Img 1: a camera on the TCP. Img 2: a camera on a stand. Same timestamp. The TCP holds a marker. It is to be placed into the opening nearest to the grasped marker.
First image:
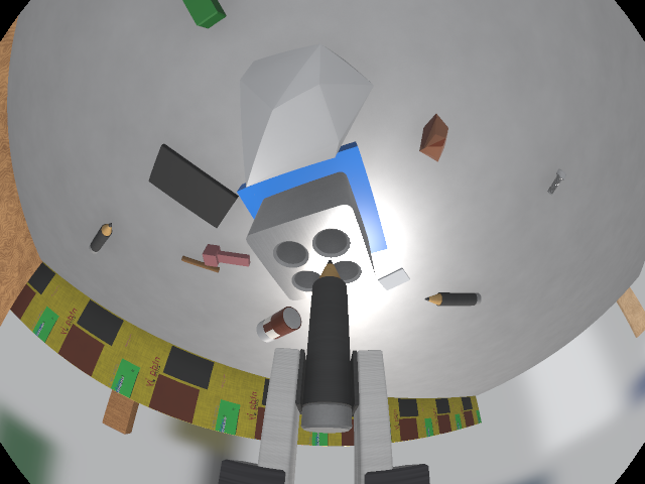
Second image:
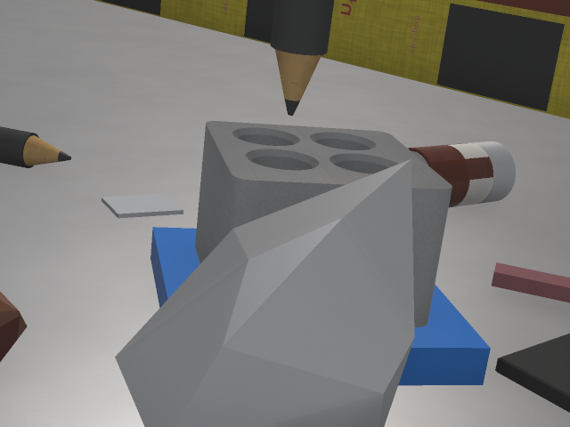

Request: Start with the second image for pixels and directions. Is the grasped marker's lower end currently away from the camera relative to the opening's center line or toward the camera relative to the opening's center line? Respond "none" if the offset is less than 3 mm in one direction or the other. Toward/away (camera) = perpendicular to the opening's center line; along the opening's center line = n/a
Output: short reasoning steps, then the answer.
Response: The second image: leading end at (290, 114), opening at (282, 159)
The first image: leading end at (330, 260), opening at (331, 243)
Let g be the gap along the axis, d the offset away from the second image's camera, and s the offset to the right in the second image
s ≈ 0.9 mm
In the second image it looks 14.8 mm out along the axis: 0.96 g + 0.26 d = 14.8
In the first image it looks 10.0 mm out along the axis: 0.64 g + 0.76 d + 0.07 s = 10.0
Solving: g = 15.4 mm, d = 0.1 mm
Answer: none

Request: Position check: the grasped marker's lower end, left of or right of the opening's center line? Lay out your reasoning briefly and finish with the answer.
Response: Leading end at (290, 114), opening at (282, 159)
Gap along the axis ≈ 15.2 mm
Pushed straight in, it lands at (285, 159)
Its miss has a component of 2.8 px right
Scale that way ≈ 3.01 px/mm
Offset = 2.8 / 3.01 = 0.9 mm
Answer: Right

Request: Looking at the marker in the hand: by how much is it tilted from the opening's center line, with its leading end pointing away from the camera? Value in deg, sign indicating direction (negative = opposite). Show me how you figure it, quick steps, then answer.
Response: If it were straight, the marker would be seen about 77° from end-on
It's seen about 75° from end-on
Its back end leans 77 - 75 = 2° toward the camera, so its leading end points away from the camera
Answer: 2

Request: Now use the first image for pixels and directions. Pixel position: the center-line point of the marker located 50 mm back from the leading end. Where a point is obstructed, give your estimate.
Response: (328, 334)

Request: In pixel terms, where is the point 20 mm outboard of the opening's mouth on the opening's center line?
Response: (331, 266)

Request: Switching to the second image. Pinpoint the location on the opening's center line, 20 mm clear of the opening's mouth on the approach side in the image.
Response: (289, 100)

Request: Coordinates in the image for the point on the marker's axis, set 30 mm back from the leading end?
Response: (302, 23)

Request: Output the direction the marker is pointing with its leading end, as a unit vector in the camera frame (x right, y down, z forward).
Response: [-0.12, 0.92, 0.36]

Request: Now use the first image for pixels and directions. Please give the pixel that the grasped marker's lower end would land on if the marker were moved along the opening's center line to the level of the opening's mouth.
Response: (330, 244)

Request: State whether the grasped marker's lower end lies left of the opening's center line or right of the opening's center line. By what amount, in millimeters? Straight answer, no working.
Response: Left, 0.9 mm
